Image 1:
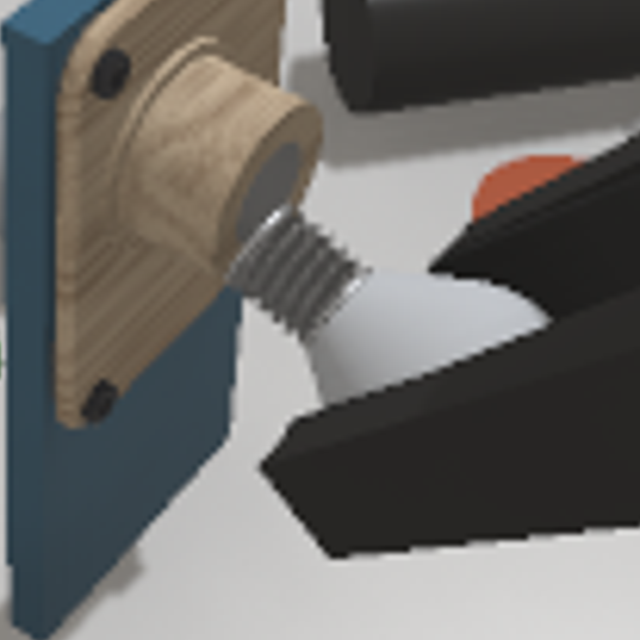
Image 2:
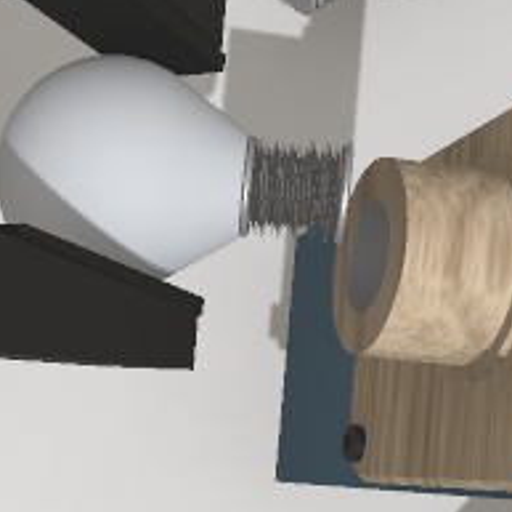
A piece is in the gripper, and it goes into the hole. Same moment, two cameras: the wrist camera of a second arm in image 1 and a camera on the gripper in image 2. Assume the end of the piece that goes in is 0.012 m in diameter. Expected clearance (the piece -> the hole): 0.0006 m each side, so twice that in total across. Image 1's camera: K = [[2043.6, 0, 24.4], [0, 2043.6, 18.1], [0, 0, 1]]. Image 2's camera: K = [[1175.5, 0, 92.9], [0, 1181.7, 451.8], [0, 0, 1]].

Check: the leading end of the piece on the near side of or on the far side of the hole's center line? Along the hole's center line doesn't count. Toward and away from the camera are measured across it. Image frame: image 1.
near side
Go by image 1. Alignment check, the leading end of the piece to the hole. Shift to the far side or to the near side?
far side
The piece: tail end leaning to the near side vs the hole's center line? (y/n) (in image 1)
no
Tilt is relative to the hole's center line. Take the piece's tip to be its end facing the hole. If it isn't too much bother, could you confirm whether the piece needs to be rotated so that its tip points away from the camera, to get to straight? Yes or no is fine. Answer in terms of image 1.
Yes
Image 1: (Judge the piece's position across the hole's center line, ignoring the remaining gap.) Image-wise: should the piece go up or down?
Up
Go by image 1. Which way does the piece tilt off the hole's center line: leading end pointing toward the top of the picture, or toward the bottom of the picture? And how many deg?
12° up
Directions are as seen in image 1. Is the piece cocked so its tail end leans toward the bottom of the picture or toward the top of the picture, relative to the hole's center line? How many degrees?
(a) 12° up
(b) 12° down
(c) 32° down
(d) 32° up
b
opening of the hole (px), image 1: [269, 193]
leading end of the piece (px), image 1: [256, 241]
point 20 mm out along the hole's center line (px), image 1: [424, 274]
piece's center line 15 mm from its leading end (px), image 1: [363, 330]
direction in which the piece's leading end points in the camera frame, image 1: [-0.74, -0.61, 0.29]
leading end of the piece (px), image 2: [347, 194]
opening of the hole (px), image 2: [367, 256]
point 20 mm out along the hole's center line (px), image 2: [199, 236]
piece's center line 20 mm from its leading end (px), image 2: [176, 181]
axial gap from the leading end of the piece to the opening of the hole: 2.9 mm
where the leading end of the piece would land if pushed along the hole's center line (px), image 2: [371, 197]
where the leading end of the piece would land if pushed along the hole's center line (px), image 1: [235, 230]
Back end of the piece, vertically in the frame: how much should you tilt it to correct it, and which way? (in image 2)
3°, up
